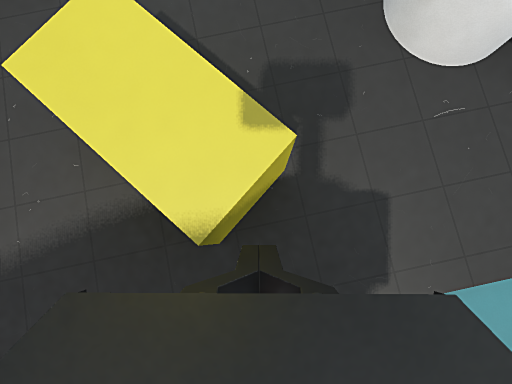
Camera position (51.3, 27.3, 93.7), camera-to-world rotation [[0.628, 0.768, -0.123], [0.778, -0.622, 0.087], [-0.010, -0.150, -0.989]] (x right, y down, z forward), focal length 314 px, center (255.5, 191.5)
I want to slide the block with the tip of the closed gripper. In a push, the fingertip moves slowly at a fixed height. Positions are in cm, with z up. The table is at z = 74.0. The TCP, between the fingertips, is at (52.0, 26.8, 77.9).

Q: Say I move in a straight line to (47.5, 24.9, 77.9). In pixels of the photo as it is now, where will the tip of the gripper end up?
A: (174, 209)

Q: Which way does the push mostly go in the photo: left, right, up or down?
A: left

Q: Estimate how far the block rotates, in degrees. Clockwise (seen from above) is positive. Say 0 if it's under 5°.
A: 16
